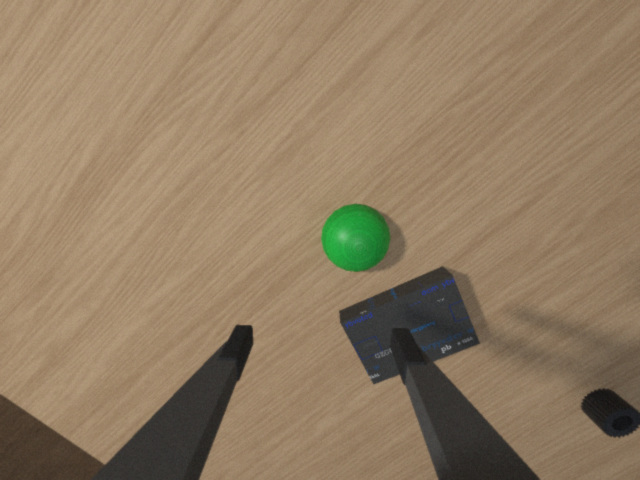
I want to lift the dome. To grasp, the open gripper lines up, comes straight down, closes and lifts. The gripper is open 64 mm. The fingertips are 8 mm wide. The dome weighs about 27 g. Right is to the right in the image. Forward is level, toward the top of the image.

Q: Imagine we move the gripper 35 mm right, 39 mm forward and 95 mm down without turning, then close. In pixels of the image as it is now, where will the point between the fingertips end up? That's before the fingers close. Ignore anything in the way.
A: (369, 215)

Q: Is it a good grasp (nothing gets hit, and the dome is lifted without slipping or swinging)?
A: No.

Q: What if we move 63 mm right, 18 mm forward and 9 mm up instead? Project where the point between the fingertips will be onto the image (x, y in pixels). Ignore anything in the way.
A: (474, 312)

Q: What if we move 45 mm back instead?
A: (321, 412)

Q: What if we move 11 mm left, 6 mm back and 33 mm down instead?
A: (303, 310)

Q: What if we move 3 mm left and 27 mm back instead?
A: (316, 384)
